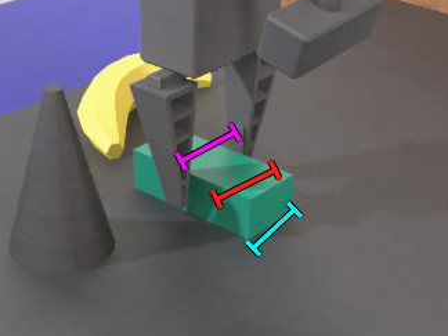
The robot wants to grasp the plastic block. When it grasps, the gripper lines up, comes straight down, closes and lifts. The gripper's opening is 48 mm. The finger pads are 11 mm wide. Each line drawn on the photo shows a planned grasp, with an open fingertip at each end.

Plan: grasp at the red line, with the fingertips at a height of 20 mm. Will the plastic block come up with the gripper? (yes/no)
yes
